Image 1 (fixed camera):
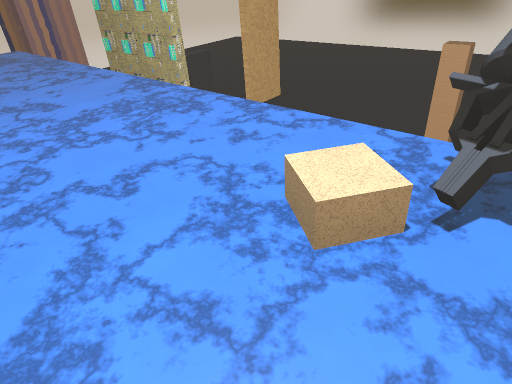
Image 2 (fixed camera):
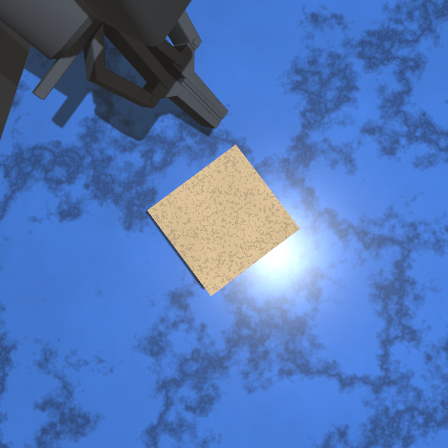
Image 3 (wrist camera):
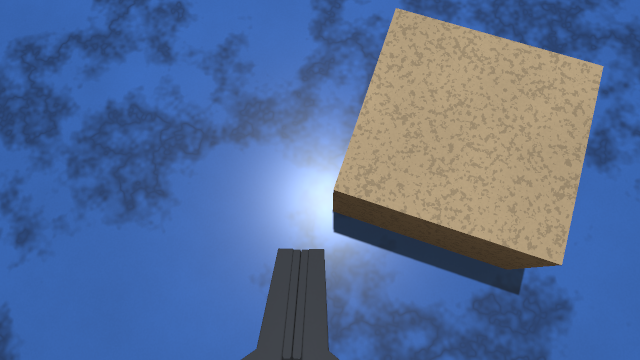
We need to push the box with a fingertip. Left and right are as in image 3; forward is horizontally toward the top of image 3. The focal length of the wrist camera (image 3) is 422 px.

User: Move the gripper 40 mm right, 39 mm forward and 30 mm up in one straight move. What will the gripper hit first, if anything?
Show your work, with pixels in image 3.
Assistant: Path of the gripper's tip: (302, 271) to (429, 138)
Height above the table: 26 mm to 55 mm
After 31 mm, a finger hits the box at (384, 206).
Answer: The box
